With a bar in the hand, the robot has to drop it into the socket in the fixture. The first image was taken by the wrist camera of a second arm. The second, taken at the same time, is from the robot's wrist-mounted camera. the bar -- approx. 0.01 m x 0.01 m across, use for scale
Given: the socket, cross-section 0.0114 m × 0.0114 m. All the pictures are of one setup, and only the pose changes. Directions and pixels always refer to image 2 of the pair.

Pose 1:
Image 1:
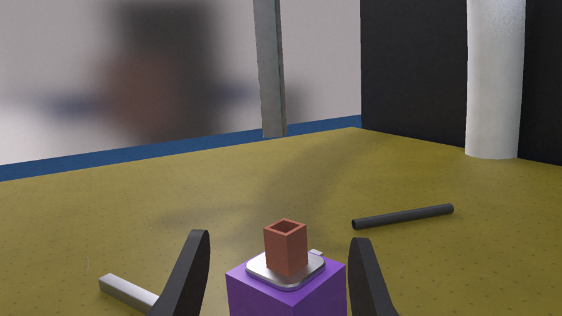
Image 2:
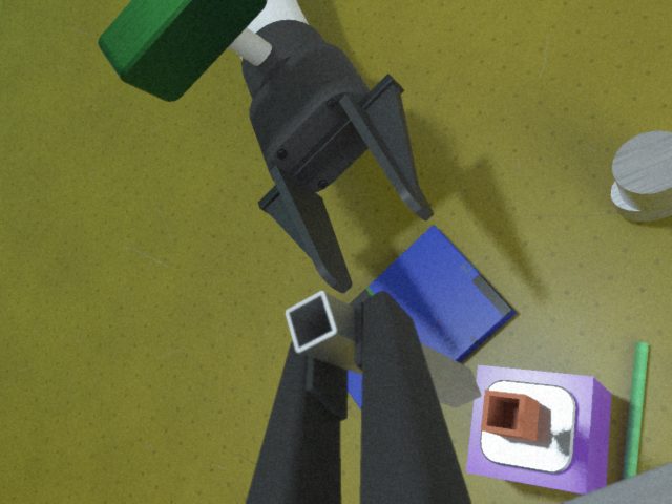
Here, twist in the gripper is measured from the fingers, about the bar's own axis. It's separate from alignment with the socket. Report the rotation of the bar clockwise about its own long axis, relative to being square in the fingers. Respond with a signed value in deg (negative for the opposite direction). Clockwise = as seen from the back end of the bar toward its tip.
0
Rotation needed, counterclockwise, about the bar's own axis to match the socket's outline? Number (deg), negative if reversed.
-30
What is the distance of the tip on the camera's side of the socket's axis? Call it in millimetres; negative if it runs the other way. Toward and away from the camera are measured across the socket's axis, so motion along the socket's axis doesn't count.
-0.8
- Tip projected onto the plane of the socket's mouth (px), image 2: [503, 405]

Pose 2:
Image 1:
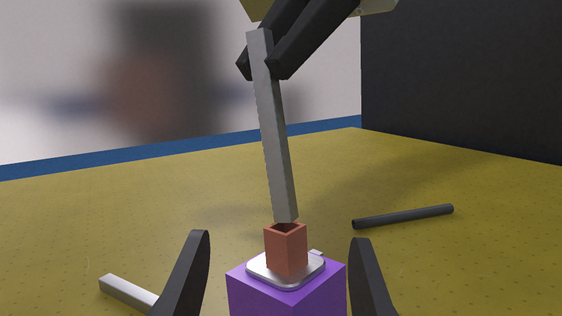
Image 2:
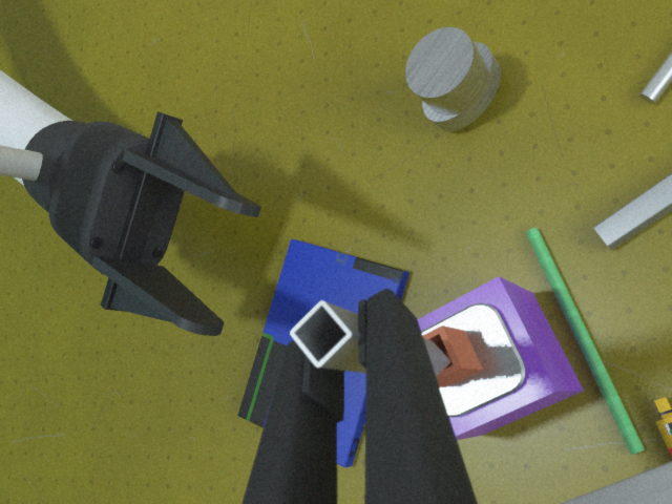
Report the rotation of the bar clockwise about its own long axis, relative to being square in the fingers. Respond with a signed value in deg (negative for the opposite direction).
-18
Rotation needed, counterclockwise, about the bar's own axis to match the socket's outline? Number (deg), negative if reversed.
-18
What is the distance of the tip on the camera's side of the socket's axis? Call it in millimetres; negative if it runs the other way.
0.9
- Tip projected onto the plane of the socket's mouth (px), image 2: [433, 361]
